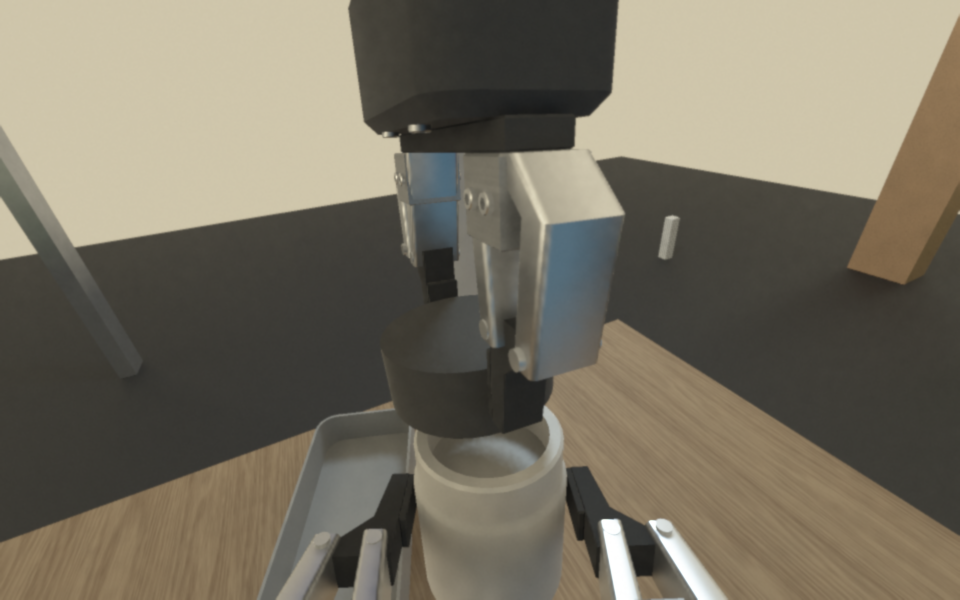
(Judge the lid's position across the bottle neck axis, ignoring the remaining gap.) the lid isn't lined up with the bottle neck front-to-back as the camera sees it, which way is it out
back, away from the camera

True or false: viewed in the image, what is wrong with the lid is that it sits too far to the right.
False

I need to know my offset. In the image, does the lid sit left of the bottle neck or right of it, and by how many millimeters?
Left of it, 4.5 mm

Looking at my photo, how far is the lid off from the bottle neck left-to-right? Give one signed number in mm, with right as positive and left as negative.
-4.5 mm

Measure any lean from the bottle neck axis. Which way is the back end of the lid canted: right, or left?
It's canted left.

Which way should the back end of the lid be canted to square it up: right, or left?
It should be canted right.

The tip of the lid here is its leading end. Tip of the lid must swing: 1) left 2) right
1
